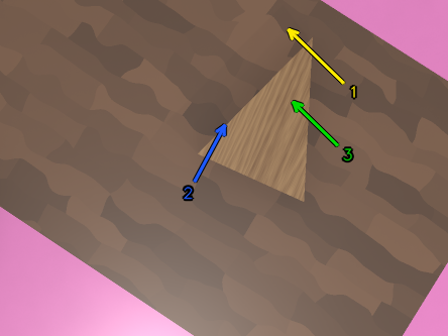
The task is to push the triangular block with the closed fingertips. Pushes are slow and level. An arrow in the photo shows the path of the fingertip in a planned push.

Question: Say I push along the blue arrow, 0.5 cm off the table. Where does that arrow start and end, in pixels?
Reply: From (195, 180) to (224, 126)

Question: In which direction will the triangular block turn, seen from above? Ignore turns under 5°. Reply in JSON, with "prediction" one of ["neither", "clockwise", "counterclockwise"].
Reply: {"prediction": "clockwise"}
